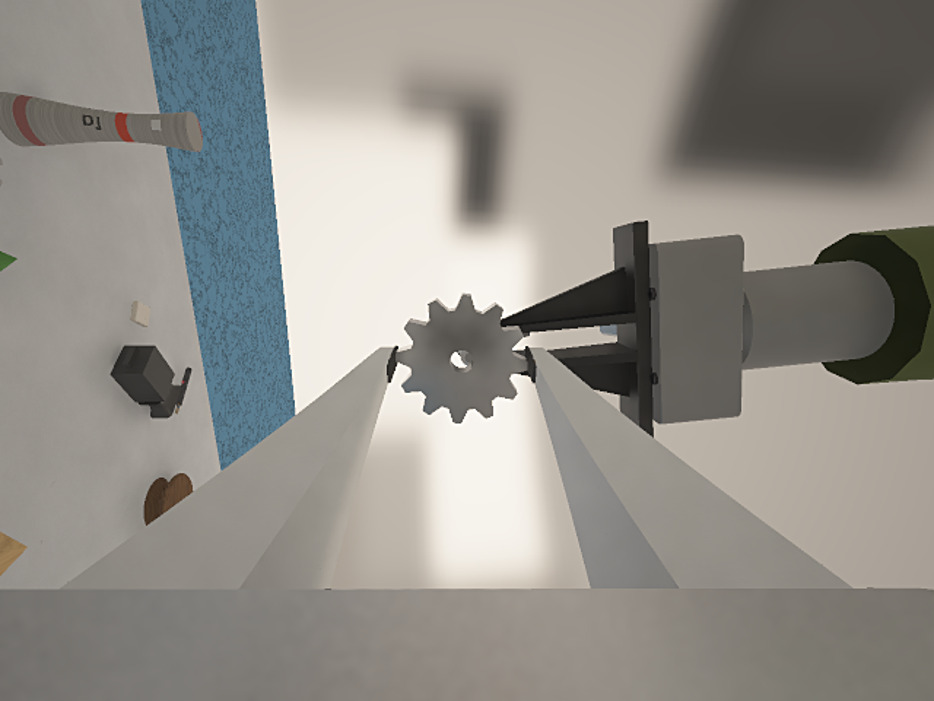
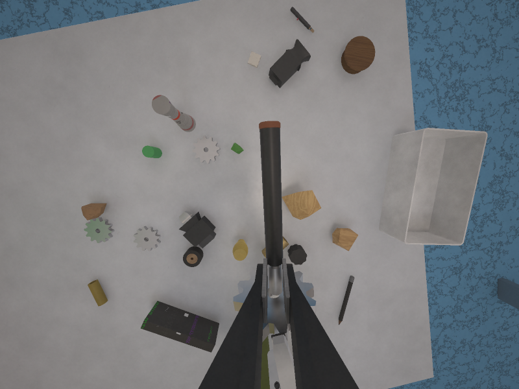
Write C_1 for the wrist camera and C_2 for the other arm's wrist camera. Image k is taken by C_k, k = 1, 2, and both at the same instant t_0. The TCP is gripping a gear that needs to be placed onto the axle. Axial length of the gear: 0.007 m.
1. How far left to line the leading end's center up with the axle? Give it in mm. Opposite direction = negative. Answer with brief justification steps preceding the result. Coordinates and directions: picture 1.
Leading end at (461, 356), axle at (470, 357)
Gap along the axis ≈ 2.8 mm
Pushed straight on, it lands at (461, 355)
Its miss has a component of 8.9 px left
Scale that way ≈ 2.54 px/mm
Offset = 8.9 / 2.54 = 3.5 mm
Final answer: -3.5
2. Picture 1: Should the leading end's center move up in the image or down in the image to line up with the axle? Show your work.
Leading end at (461, 356), axle at (470, 357)
Gap along the axis ≈ 2.8 mm
Pushed straight on, it lands at (461, 355)
Its miss has a component of 2.3 px up in the image
Scale that way ≈ 2.5 px/mm
Offset = 2.3 / 2.5 = 0.9 mm
Final answer: Down
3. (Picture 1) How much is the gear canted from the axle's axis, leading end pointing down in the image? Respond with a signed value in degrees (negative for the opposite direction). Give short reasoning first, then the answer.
Leading end at (461, 356)
10 mm back along its center line: (461, 363)
If it were straight, that would be at (463, 362)
The difference has a component of 1.3 px down in the image
At about 2.69 px/mm, that's 1.3 / 2.69 = 0.5 mm
Its back end leans asin(0.5 / 10) = 3° that way, so its leading end points up in the image
Final answer: -3
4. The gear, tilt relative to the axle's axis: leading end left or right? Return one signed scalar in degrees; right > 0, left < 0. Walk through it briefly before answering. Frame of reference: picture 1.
Leading end at (461, 356)
10 mm back along its center line: (461, 363)
If it were straight, that would be at (463, 362)
The difference has a component of 1.6 px left
At about 2.75 px/mm, that's 1.6 / 2.75 = 0.6 mm
Its back end leans asin(0.6 / 10) = 3° that way, so its leading end points right
Final answer: +3
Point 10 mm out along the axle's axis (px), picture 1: (472, 363)
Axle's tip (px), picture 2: (275, 292)
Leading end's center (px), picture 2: (273, 291)
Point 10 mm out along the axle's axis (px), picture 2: (276, 306)
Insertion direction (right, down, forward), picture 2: [-0.05, -0.97, -0.25]
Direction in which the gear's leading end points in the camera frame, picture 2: [-0.10, -0.95, -0.30]
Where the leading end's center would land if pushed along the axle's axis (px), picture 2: (273, 288)
